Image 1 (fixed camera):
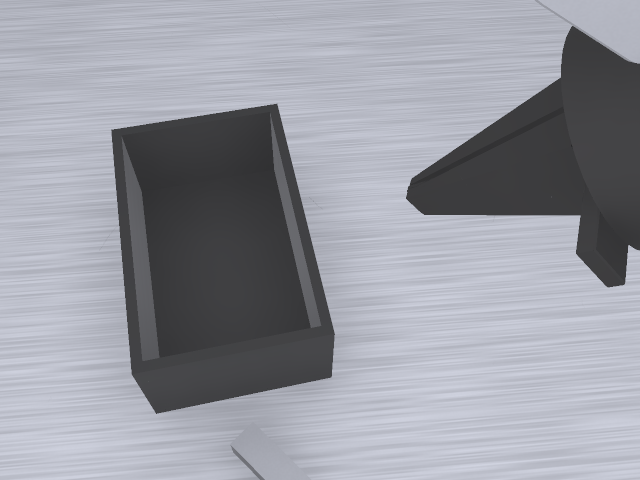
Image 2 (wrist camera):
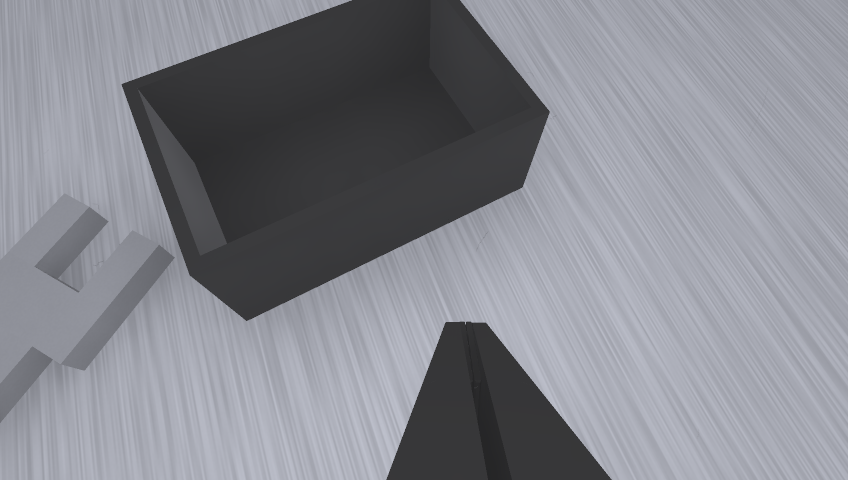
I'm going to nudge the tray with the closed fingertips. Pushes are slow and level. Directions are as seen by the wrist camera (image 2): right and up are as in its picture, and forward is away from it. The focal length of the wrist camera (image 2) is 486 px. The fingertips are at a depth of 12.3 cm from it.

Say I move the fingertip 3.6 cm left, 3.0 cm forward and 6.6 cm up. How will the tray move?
It slides along with almost no turn.

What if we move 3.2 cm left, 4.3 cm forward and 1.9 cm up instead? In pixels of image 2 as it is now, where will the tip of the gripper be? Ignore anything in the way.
[360, 260]

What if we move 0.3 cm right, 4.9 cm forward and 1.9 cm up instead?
[462, 257]

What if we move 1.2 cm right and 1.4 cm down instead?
[510, 395]

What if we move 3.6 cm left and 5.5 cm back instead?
[235, 424]
